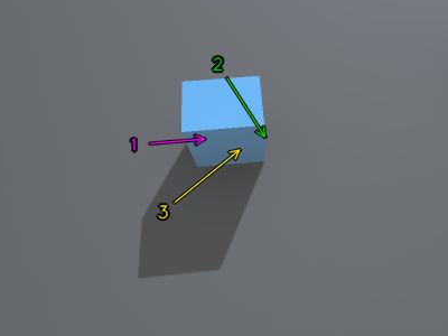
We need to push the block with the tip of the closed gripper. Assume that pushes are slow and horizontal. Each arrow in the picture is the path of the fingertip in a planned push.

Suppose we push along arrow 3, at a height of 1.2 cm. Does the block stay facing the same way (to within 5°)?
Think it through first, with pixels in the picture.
The push goes from (174, 202) to (239, 150).
In the picture, it goes mostly right.
The center of mass is at (226, 124). Projected to the push's height, it's at (228, 133).
The push's line passes below the center of mass.
Pushing right, below the center of mass, turns it counterclockwise.
Answer: No.
